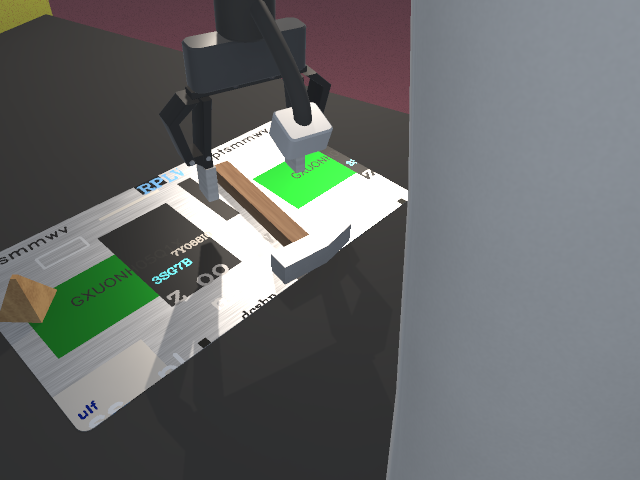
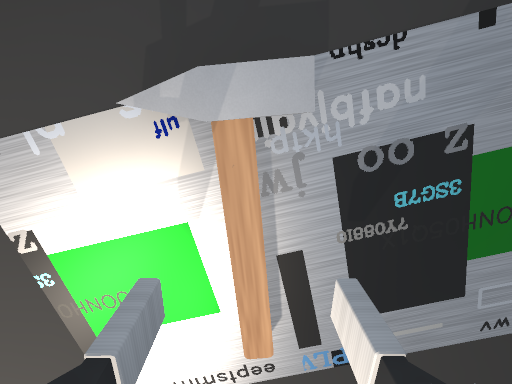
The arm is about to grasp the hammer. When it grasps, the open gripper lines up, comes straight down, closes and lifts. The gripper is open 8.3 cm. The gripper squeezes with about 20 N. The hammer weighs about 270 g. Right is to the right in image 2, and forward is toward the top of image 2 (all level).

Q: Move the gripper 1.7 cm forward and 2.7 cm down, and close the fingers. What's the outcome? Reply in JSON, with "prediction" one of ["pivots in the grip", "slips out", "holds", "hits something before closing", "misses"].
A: {"prediction": "holds"}
